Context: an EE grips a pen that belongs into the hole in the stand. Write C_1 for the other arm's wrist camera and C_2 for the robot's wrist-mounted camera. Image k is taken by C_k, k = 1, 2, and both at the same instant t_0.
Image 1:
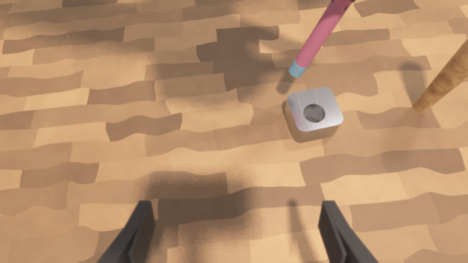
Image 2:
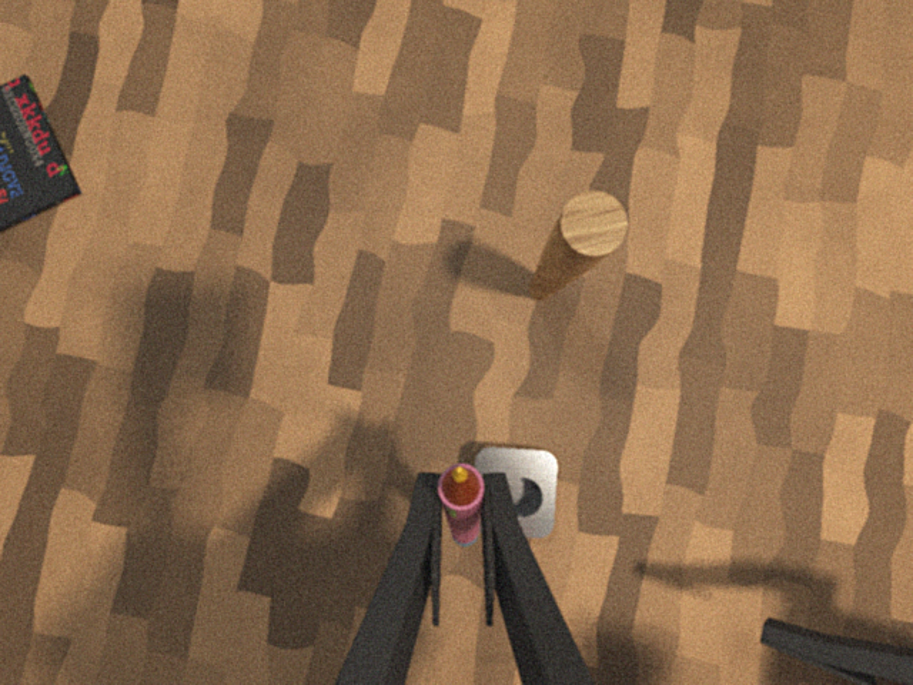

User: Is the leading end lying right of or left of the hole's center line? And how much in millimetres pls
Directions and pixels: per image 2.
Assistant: 26.2 mm left
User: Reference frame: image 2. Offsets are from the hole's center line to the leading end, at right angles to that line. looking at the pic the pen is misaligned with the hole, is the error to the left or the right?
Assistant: to the left
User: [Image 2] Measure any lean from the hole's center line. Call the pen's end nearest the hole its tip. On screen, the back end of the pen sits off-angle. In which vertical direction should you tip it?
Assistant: Down
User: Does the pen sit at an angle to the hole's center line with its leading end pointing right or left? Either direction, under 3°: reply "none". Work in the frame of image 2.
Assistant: none
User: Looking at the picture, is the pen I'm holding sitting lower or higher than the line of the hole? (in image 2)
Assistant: lower
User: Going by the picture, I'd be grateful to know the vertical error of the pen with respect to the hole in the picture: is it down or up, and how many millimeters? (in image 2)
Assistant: Down, 9.4 mm
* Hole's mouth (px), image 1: x=314, y=113
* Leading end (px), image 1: x=294, y=73
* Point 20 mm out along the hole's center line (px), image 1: x=319, y=99
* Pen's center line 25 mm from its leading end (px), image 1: x=311, y=48
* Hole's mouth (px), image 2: x=523, y=497
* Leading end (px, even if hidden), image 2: x=464, y=532
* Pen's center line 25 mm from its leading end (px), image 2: x=464, y=524
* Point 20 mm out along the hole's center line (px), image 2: x=529, y=507
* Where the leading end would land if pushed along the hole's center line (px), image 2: x=464, y=519
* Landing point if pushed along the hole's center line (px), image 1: x=290, y=89
